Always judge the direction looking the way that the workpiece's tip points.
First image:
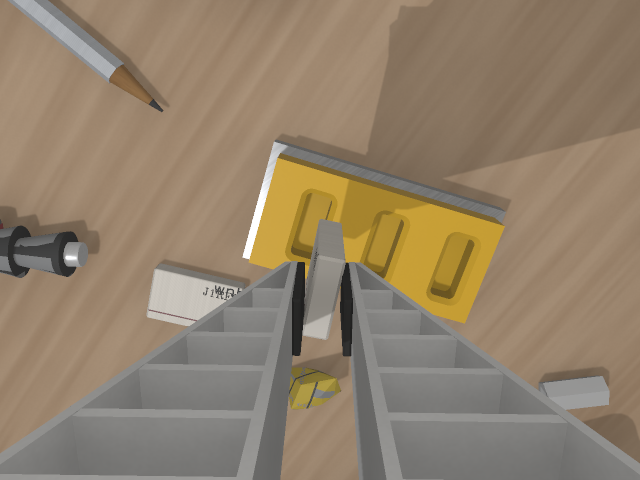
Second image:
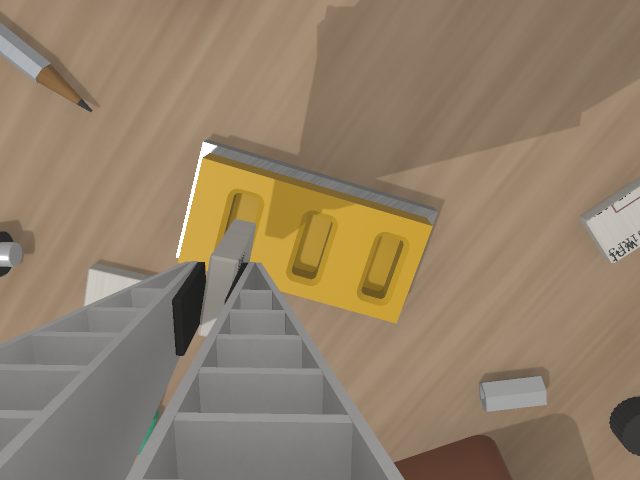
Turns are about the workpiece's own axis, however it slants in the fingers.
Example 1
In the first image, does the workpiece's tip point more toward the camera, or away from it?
Away
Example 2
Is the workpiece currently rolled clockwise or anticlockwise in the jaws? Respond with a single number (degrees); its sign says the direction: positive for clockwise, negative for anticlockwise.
11
